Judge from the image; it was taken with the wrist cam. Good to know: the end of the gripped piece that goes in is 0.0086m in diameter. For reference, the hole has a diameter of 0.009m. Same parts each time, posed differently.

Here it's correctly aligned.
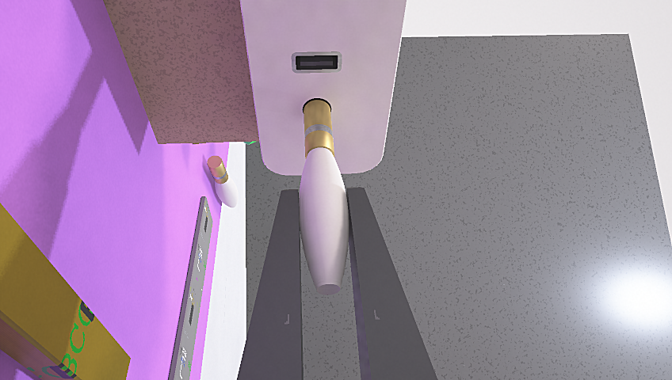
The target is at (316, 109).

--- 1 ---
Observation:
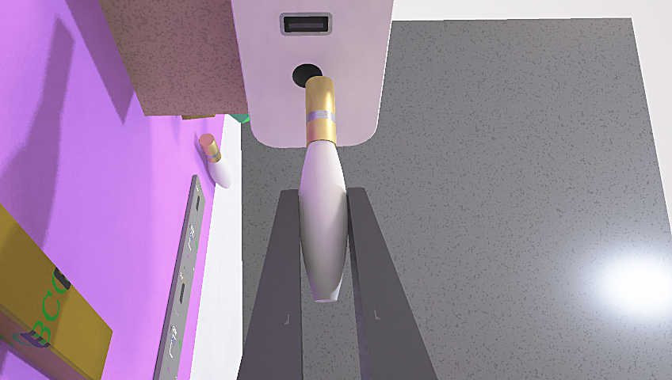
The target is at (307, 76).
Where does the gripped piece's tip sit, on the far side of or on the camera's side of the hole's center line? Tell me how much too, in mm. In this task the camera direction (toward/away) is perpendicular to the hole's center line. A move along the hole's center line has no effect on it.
Camera's side, 1 mm
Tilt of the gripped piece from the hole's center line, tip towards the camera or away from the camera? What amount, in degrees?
Towards, 18°
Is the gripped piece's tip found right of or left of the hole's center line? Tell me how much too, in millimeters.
Right, 4 mm
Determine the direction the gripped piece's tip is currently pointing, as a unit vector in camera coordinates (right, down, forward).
[-0.03, -0.94, 0.35]

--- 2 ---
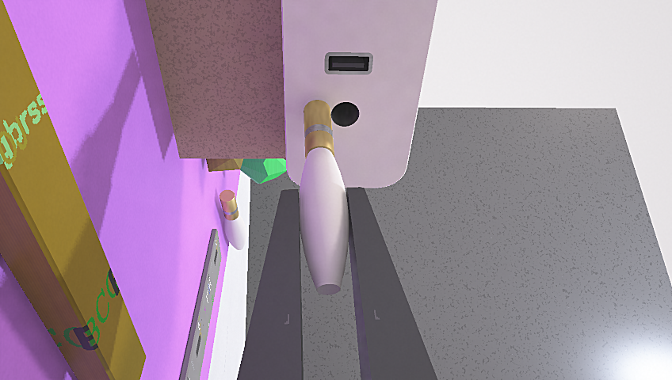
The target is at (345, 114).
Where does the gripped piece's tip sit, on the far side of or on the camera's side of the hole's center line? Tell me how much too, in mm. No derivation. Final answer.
Camera's side, 4 mm
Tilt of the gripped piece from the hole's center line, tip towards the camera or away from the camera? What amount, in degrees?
Towards, 10°
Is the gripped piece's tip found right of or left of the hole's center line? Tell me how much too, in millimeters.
Left, 9 mm
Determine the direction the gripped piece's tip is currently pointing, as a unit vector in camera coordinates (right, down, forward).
[-0.06, -0.77, 0.63]

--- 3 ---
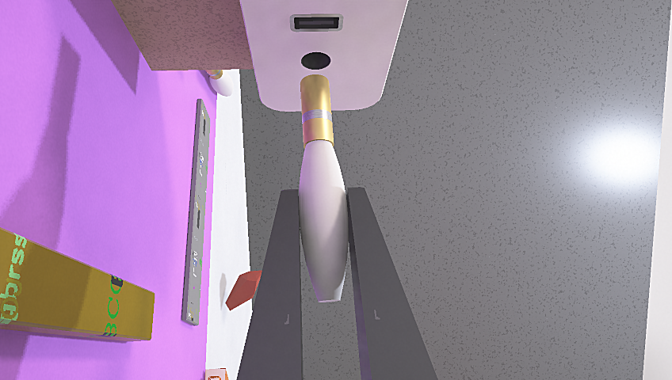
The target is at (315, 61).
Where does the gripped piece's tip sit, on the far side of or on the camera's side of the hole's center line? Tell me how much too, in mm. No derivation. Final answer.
Camera's side, 4 mm
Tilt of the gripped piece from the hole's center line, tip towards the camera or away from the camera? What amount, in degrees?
0°
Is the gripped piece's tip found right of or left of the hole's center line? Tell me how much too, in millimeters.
Left, 1 mm
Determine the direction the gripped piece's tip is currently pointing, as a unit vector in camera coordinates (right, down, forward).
[-0.07, -0.94, 0.32]

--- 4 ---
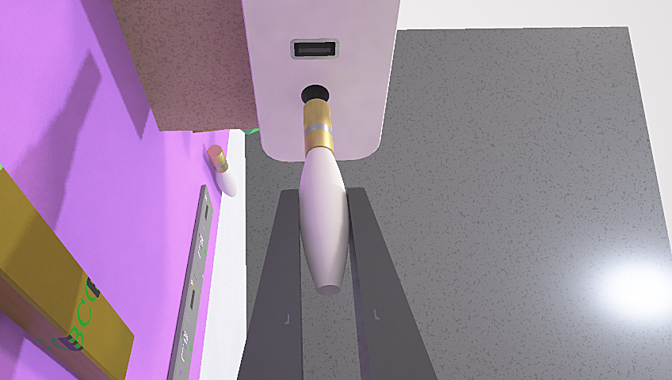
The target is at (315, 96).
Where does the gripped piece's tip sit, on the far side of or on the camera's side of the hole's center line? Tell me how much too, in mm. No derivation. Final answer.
0 mm
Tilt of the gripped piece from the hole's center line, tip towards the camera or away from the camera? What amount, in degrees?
0°
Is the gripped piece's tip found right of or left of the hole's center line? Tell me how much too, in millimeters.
0 mm
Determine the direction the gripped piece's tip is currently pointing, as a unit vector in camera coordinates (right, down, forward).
[-0.07, -0.78, 0.62]

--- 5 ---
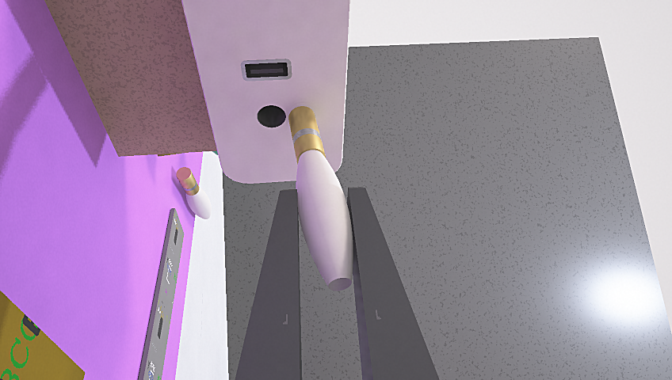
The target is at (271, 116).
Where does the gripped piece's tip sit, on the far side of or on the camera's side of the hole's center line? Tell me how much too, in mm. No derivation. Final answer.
0 mm
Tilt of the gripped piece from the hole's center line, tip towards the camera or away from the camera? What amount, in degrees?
Away, 2°
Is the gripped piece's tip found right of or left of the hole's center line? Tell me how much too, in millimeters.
Right, 10 mm
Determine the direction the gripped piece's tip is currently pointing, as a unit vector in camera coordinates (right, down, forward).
[-0.19, -0.72, 0.67]

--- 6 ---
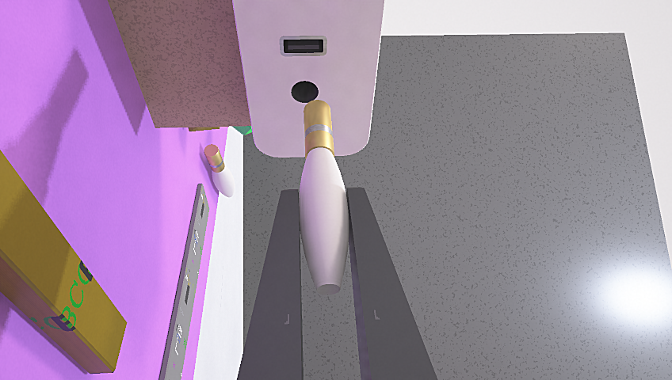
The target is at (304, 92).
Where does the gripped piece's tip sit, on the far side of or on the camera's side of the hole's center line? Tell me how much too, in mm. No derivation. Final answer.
Camera's side, 2 mm
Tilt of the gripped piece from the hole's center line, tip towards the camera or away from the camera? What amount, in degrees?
0°
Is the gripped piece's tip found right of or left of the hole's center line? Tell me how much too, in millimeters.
Right, 4 mm
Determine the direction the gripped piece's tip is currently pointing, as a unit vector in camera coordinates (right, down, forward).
[-0.06, -0.77, 0.63]
